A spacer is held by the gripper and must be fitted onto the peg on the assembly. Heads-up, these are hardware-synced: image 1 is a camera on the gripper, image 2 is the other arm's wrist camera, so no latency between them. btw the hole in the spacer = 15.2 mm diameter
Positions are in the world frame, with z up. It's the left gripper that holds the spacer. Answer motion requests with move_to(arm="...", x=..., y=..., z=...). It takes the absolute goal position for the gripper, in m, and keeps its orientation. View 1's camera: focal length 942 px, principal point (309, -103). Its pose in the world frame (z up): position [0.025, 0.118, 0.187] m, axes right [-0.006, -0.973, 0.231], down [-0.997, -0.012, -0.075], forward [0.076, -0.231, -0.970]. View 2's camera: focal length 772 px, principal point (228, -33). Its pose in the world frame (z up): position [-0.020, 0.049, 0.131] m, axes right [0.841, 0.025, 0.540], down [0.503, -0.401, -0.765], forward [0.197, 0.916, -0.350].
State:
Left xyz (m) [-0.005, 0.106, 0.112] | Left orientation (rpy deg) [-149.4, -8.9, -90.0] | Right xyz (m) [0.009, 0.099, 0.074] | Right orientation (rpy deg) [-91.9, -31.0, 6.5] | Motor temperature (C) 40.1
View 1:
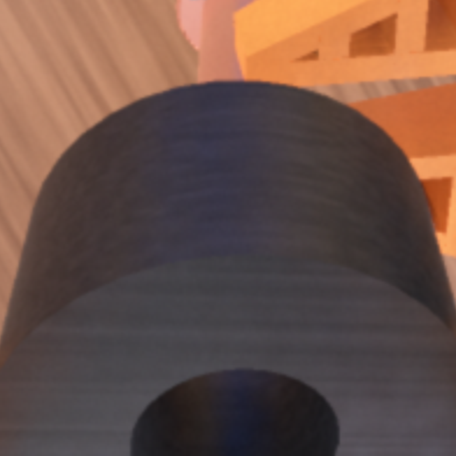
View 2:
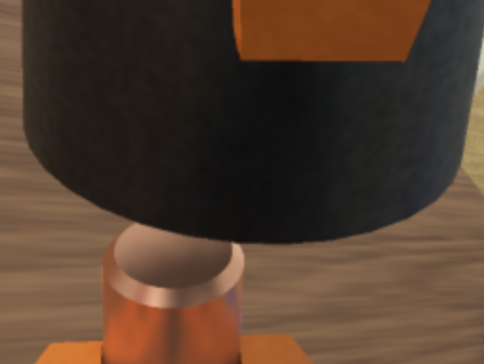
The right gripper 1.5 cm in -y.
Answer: move_to(arm="right", x=0.009, y=0.084, z=0.074)

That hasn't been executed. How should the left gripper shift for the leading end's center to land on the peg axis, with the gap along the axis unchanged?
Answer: move_to(arm="left", x=-0.010, y=0.104, z=0.109)
